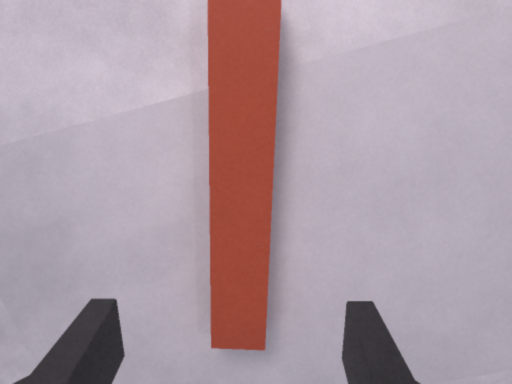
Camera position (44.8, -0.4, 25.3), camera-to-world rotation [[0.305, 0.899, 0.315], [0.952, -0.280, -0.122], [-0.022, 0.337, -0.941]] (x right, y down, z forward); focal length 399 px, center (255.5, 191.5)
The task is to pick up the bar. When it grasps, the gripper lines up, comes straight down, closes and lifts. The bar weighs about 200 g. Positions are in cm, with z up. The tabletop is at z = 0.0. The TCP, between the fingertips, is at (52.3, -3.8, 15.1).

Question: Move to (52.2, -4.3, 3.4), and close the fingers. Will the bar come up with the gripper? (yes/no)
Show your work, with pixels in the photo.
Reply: Open fingertips: (180, 197) and (298, 197)
Their height above the table: 3.4 cm
Way in: clear.
Between the pads: nothing. They close 0.8 cm short of it.
Answer: no
